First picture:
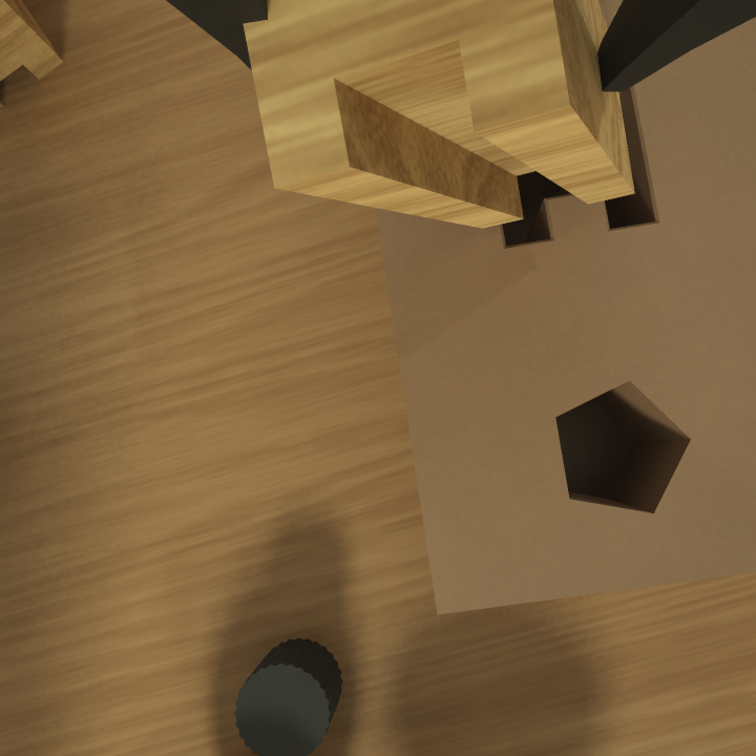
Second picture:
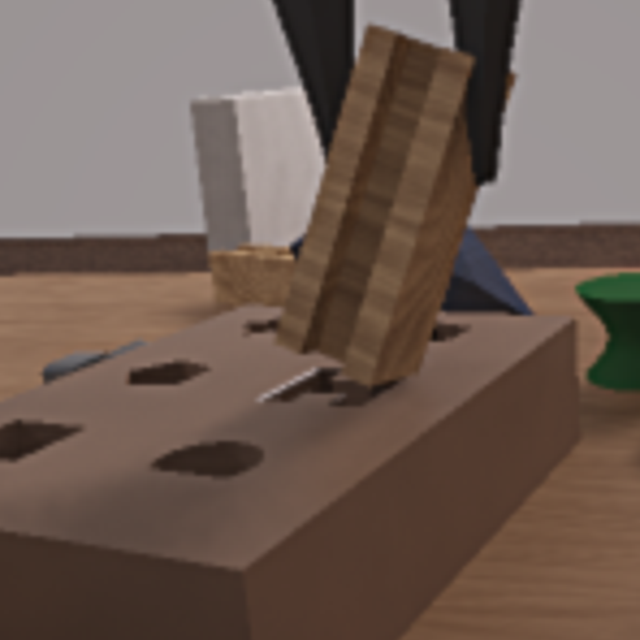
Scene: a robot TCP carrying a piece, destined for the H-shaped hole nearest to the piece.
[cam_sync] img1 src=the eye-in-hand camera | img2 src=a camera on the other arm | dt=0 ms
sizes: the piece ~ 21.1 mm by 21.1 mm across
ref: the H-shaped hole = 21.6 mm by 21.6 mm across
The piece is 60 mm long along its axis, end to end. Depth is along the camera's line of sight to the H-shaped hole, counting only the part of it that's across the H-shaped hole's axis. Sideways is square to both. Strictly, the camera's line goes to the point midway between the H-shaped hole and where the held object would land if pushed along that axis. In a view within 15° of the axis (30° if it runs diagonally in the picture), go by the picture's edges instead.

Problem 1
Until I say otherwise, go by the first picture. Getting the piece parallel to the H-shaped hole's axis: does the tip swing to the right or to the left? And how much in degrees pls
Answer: Left, 12°
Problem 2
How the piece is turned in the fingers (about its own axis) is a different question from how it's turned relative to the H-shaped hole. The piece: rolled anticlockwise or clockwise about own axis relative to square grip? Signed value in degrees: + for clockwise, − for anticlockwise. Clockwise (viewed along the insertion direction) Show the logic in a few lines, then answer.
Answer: Across its tip, its midline runs from (469, 155) to (622, 114)
Square in the fingers, that would run from (468, 141) to (623, 129)
So it's rolled about 11° anticlockwise
Final answer: -11
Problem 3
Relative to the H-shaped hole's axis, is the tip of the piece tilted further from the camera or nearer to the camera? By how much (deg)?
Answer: Further, 19°
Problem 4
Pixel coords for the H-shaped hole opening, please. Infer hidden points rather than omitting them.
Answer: (568, 161)
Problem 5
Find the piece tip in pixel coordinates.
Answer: (542, 135)
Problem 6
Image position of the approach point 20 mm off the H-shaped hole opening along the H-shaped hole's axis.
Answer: (596, 99)
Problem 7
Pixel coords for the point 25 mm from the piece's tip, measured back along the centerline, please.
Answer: (501, 98)
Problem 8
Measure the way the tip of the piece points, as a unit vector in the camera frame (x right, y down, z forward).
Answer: [0.38, -0.13, 0.91]
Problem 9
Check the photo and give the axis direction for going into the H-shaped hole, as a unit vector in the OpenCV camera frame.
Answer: [0.08, 0.09, 0.99]
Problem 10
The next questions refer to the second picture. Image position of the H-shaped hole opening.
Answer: (337, 385)
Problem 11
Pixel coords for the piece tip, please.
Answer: (348, 358)
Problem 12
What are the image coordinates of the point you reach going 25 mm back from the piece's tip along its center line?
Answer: (386, 234)
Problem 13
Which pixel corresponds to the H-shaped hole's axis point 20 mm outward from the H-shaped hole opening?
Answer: (327, 285)
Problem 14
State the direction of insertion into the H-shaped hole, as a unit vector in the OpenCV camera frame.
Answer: [0.07, 0.96, 0.25]
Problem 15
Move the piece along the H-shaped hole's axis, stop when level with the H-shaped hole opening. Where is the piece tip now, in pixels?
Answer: (351, 390)
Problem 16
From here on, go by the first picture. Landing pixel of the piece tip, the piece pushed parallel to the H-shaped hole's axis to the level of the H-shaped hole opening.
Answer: (536, 153)
